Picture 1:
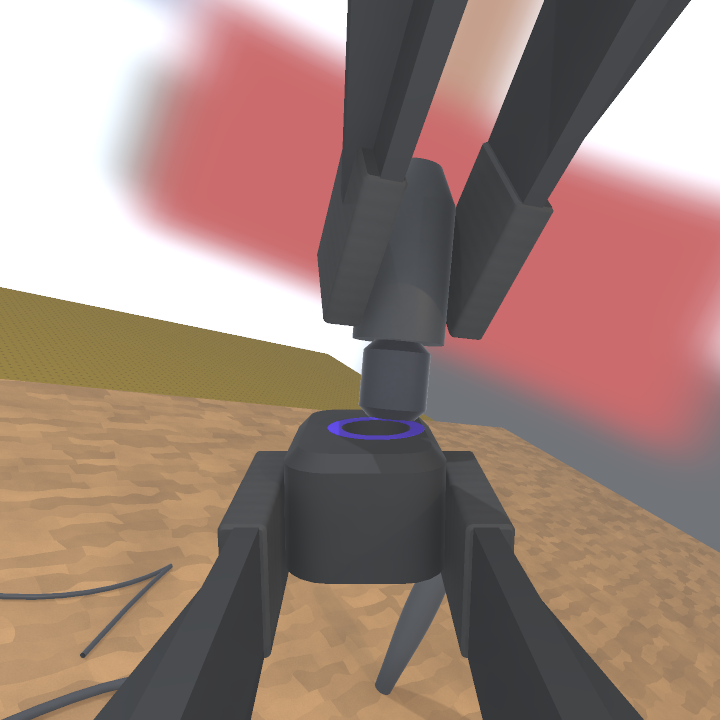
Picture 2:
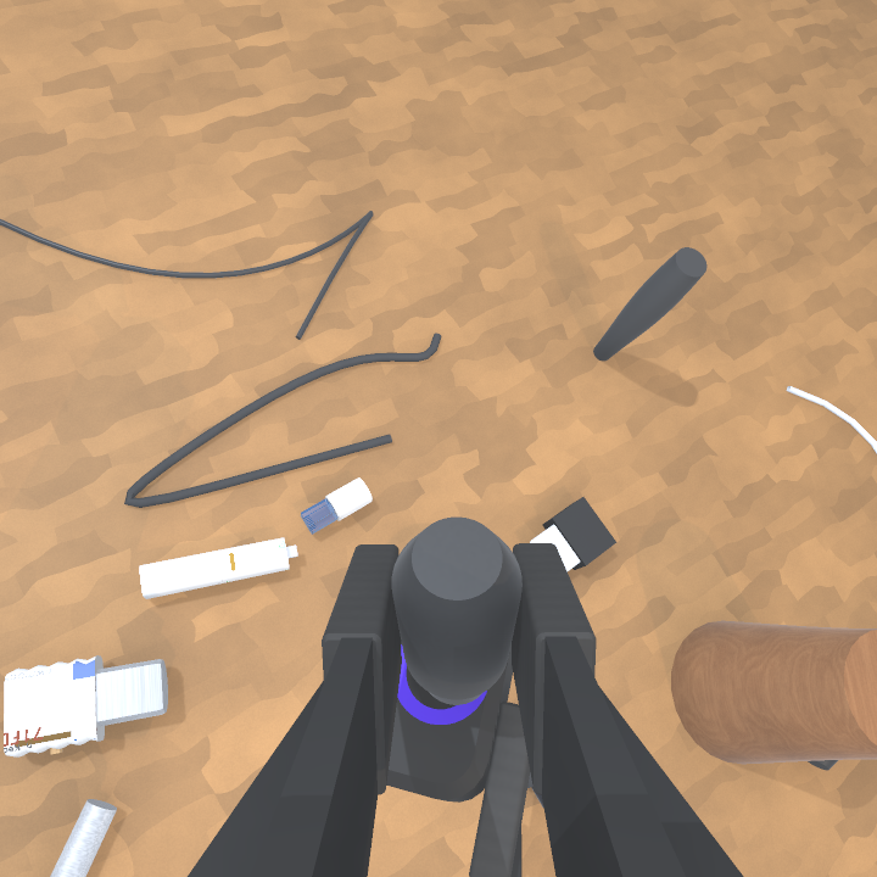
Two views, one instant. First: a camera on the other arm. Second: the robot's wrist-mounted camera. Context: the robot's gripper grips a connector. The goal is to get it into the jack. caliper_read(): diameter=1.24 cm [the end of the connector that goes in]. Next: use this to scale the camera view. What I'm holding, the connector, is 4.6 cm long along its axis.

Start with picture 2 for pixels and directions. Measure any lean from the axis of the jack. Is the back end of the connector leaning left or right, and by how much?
Right, 7°
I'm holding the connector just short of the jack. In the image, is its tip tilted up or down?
Down
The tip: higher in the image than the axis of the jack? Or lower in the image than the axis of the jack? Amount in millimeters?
Lower, 0.3 mm
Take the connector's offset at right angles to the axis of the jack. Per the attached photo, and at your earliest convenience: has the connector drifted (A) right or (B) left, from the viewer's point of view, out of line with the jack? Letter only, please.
A
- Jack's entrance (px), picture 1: (375,427)
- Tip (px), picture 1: (391,417)
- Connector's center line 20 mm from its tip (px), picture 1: (400,309)
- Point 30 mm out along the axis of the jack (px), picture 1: (376,261)
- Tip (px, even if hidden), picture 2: (455,671)
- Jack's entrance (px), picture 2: (441,671)
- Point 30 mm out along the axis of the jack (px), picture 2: (412,631)
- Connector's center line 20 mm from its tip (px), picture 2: (456,631)
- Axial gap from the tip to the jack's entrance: 1.7 mm
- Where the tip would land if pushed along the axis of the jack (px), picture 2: (457,672)
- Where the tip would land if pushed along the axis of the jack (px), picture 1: (391,427)
